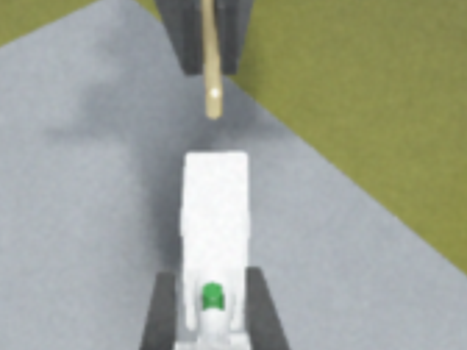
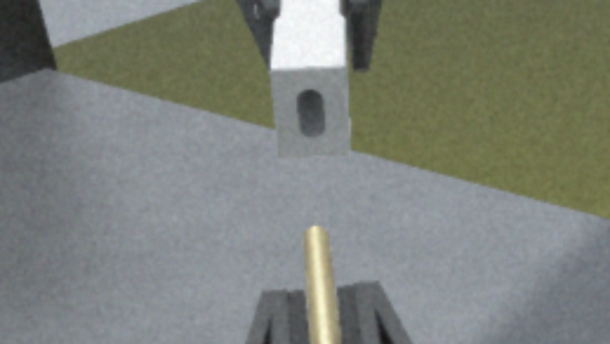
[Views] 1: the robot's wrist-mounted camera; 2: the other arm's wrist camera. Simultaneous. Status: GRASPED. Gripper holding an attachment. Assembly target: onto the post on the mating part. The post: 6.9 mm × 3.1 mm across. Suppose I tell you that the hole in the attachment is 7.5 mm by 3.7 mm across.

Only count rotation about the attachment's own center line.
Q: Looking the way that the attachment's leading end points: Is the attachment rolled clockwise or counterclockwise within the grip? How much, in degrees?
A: 0°

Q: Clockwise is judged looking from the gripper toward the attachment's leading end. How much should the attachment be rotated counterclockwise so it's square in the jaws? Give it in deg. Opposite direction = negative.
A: 0
